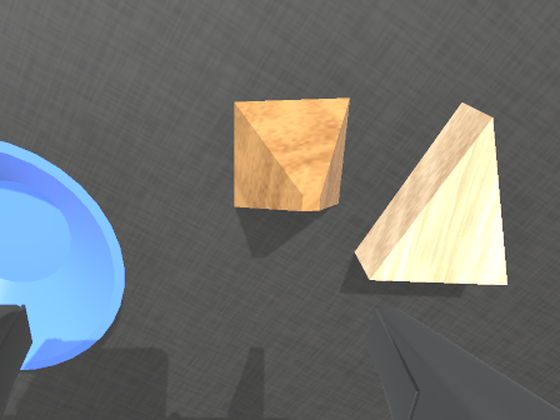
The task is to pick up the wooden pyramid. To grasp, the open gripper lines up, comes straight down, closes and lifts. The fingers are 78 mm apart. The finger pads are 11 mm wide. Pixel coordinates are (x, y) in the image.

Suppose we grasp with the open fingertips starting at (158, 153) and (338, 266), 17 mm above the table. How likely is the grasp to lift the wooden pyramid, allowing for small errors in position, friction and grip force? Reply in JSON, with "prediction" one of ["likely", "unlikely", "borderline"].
{"prediction": "unlikely"}
